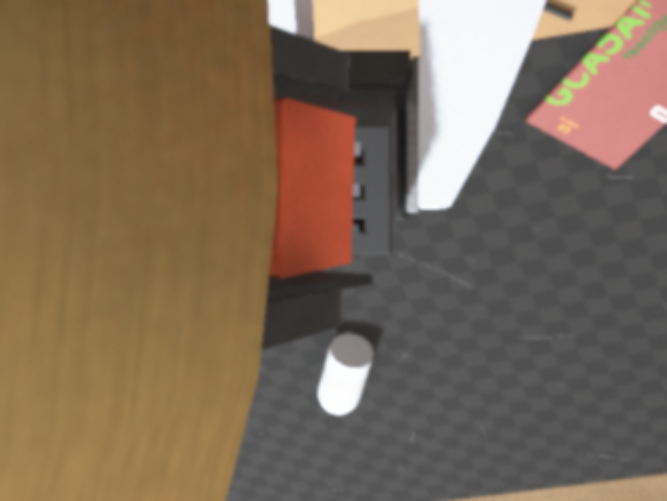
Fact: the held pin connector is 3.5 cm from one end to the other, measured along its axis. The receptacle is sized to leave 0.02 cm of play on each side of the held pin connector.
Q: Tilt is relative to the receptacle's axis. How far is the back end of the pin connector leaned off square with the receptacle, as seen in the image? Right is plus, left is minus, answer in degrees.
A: -15.1°

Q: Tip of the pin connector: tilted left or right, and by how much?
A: Right by 15.1°

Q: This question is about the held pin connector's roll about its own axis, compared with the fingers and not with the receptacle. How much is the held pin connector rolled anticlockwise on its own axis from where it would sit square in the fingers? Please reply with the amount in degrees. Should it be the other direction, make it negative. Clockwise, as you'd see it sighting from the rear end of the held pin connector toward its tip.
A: 0.0

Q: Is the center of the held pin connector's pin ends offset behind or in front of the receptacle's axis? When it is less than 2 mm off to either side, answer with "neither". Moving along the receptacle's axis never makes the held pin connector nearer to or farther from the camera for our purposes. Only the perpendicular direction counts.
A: In front

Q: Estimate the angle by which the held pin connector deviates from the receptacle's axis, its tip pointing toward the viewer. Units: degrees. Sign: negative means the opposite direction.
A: -25.6

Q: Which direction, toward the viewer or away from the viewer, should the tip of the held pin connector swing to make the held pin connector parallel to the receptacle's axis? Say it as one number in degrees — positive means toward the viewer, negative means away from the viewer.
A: 25.6

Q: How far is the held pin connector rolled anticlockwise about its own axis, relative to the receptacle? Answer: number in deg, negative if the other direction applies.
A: 2.0

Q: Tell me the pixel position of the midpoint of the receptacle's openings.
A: x=356, y=191

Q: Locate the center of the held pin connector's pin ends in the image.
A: x=353, y=190

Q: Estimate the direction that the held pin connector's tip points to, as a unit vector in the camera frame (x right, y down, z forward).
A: [0.28, -0.01, 0.96]

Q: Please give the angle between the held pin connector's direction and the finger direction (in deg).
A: 10.2

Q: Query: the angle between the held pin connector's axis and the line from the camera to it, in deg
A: 15.4

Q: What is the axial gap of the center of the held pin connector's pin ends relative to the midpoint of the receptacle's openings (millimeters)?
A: 8.0

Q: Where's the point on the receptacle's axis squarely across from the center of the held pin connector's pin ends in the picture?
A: x=350, y=221

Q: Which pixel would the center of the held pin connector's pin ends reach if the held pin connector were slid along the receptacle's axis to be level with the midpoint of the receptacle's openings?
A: x=359, y=161

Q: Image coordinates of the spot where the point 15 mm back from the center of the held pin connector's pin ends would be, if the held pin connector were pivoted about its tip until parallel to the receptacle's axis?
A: x=341, y=253

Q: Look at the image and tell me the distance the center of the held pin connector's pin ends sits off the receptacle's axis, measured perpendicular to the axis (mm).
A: 4.4
